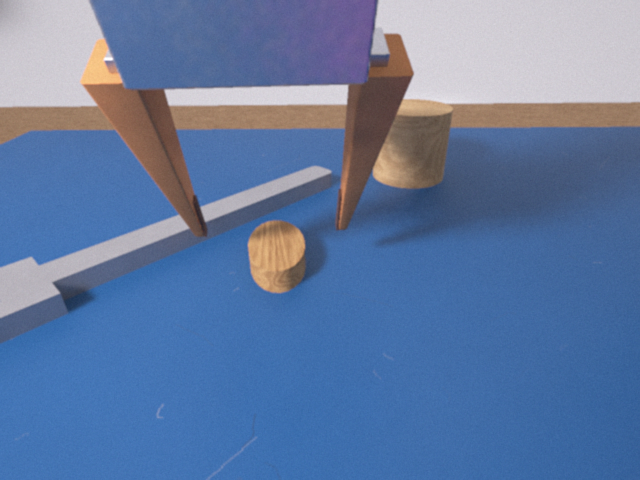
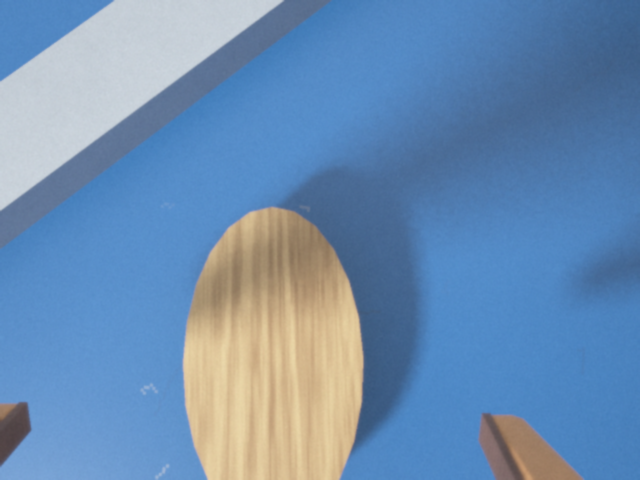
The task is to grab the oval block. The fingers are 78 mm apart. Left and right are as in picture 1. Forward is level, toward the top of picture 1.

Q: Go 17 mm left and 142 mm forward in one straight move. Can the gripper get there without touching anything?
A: Yes
